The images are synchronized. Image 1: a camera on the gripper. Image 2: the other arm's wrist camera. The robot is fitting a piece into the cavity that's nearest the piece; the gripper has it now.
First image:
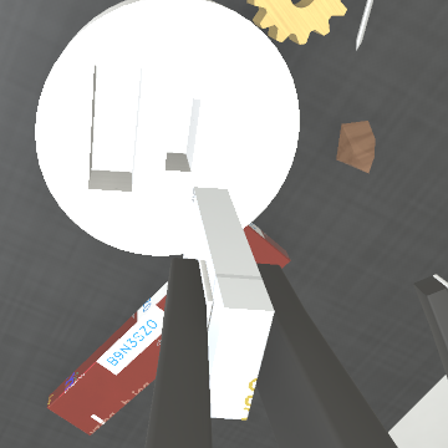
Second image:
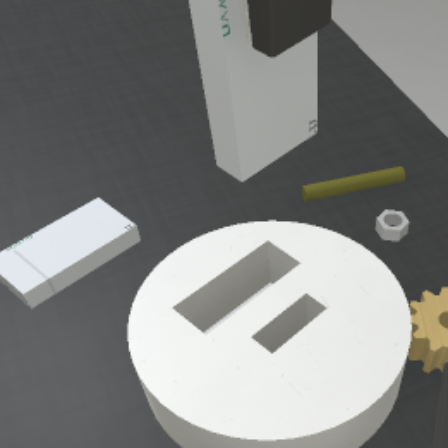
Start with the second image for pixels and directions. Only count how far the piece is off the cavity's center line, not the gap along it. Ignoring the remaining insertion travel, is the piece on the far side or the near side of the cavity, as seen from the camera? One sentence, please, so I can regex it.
It is on the near side.
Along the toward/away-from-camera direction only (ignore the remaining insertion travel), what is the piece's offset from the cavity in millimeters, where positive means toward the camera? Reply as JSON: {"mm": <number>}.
{"mm": 5.4}
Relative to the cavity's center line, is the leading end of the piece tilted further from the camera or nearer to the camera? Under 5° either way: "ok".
ok
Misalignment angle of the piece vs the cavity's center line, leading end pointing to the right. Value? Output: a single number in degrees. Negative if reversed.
1.3
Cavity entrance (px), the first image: (182, 135)
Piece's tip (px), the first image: (202, 232)
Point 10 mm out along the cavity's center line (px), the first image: (184, 142)
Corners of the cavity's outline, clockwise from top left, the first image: (172, 97), (201, 99), (191, 172), (164, 170)
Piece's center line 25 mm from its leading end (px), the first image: (212, 272)
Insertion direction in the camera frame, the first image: [0.07, -0.47, 0.88]
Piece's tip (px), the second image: (268, 148)
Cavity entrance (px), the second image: (289, 322)
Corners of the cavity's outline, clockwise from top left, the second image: (250, 337), (306, 293), (327, 308), (272, 353)
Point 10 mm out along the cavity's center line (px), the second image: (289, 307)
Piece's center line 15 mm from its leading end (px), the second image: (265, 103)
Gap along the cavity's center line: 89.9 mm
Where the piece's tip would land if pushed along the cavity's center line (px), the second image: (278, 332)
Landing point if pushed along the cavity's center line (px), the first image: (181, 151)
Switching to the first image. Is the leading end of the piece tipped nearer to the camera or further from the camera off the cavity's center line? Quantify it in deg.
2.1° nearer
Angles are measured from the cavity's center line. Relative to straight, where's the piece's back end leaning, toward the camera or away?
It's leaning away from the camera.
